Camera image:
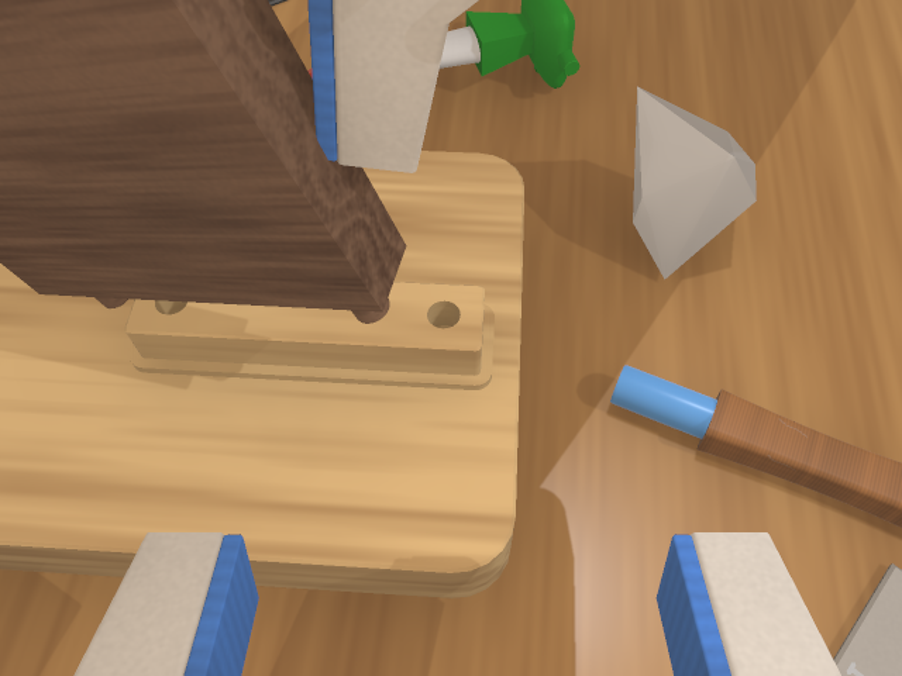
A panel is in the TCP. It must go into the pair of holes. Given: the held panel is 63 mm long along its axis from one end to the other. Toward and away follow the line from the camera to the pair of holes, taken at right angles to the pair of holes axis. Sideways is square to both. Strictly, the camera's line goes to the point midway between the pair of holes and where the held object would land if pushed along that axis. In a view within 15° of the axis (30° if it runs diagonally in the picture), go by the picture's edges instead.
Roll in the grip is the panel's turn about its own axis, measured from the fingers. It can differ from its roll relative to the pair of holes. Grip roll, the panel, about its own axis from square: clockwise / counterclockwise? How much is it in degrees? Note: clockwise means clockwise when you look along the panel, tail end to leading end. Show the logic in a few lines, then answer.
Across its leading end, its midline runs from (230, 317) to (243, 289)
Square in the fingers, that would run from (233, 317) to (240, 290)
So it's rolled about 11° clockwise
=> Clockwise, 11°
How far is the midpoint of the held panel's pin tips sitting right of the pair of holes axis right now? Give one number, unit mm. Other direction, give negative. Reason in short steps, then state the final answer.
Leading end at (237, 303), pair of holes at (306, 307)
Gap along the axis ≈ 13.8 mm
Pushed straight in, it lands at (257, 350)
Its miss has a component of 61.2 px left
Scale that way ≈ 5.98 px/mm
Offset = 61.2 / 5.98 = 10.2 mm
=> -10.2
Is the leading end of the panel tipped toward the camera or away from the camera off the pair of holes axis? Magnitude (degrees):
Toward, 8°
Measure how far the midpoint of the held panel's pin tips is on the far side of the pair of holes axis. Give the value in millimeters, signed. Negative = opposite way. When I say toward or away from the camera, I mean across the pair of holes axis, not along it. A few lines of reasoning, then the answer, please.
Leading end at (237, 303), pair of holes at (306, 307)
Gap along the axis ≈ 13.8 mm
Pushed straight in, it lands at (257, 350)
Its miss has a component of 25.1 px toward the camera
Scale that way ≈ 4.79 px/mm
Offset = 25.1 / 4.79 = 5.2 mm
=> -5.2
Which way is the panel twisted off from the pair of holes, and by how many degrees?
Clockwise, 11°
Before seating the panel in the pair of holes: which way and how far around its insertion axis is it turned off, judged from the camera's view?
clockwise 11°
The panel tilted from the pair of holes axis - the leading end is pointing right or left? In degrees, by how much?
Right, 15°
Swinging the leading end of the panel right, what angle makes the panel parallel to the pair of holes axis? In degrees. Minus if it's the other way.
-15
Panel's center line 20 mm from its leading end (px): (158, 218)
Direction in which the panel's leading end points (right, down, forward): [0.30, 0.53, 0.80]
